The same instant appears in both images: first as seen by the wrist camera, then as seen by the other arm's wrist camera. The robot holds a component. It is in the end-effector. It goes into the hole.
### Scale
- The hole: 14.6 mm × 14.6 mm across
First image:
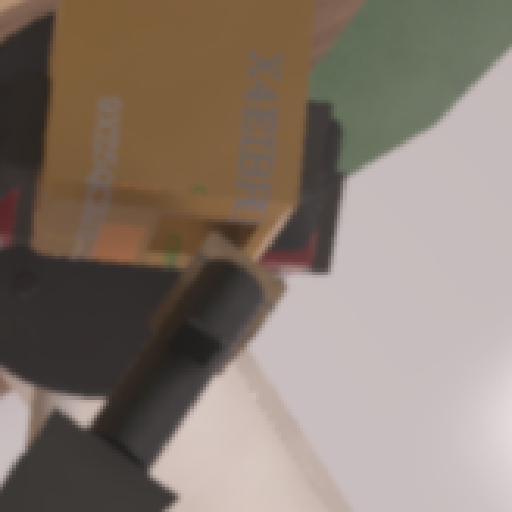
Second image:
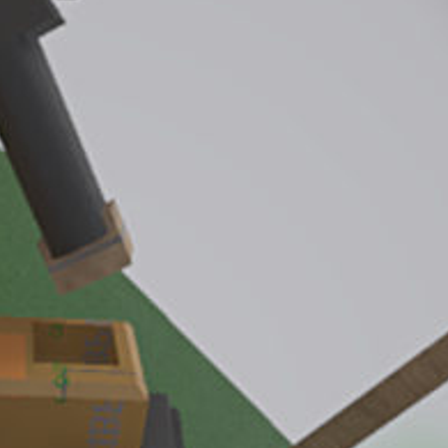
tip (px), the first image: (232, 281)
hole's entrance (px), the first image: (200, 238)
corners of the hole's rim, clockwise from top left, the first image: (162, 214), (260, 224), (236, 260), (145, 251)
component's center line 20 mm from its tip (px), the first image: (163, 380)
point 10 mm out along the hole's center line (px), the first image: (194, 302)
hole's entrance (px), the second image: (74, 343)
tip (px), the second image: (98, 272)
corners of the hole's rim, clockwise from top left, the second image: (32, 321), (112, 325), (120, 366), (33, 362)
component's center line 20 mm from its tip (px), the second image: (51, 163)
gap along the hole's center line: 9.4 mm
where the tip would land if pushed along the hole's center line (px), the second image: (92, 321)
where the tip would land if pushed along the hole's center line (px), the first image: (238, 218)
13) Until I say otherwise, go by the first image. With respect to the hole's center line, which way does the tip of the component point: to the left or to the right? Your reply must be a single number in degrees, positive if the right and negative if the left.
+24.5
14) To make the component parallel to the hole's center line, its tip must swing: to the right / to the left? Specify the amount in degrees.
left, 24.5°
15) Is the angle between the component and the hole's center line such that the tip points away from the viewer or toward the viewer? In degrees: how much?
away, 21.7°
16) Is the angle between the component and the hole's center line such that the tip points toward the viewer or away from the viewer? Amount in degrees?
away, 21.7°
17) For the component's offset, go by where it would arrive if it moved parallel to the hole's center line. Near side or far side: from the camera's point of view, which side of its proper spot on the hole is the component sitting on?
Near side
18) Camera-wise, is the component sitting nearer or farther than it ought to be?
nearer
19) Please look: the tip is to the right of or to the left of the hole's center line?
right
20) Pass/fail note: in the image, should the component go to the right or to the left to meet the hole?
To the left
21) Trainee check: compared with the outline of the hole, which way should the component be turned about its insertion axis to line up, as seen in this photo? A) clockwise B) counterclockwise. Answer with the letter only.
B
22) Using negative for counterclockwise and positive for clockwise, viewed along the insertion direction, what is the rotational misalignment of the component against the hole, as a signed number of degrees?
+6.0°
